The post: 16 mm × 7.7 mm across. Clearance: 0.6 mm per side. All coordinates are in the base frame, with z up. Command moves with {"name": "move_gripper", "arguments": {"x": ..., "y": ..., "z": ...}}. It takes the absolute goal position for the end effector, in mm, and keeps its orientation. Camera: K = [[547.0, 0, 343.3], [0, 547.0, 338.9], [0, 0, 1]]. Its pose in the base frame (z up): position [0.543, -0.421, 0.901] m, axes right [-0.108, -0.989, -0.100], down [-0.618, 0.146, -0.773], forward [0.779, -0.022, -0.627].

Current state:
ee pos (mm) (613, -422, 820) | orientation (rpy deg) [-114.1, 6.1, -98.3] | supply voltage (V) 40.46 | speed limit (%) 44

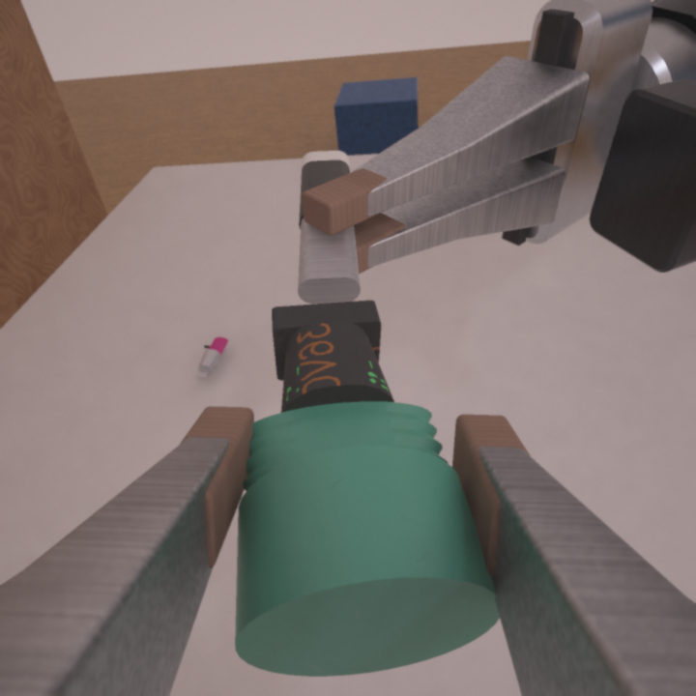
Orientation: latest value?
[-114.1, 6.1, -98.3]
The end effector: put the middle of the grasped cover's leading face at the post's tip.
{"name": "move_gripper", "arguments": {"x": 626, "y": -425, "z": 822}}
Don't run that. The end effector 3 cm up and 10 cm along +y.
{"name": "move_gripper", "arguments": {"x": 613, "y": -322, "z": 850}}
